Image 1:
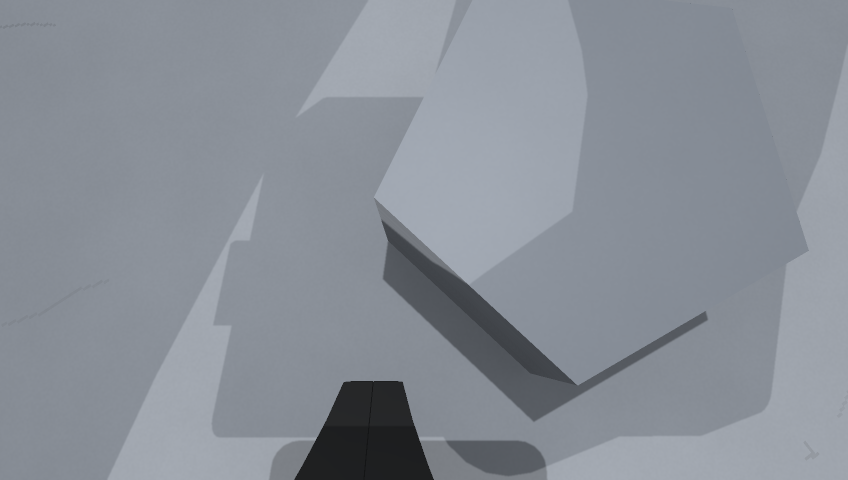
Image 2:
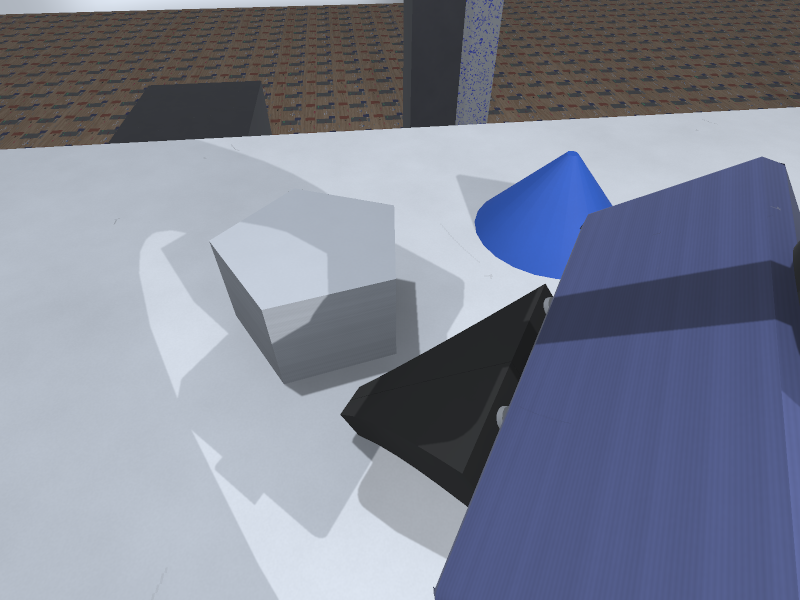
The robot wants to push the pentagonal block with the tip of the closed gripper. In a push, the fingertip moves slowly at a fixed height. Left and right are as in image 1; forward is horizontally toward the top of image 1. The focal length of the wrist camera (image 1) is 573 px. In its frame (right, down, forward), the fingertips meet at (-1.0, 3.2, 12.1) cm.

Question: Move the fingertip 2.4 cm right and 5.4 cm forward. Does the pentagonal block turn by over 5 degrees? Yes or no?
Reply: Yes
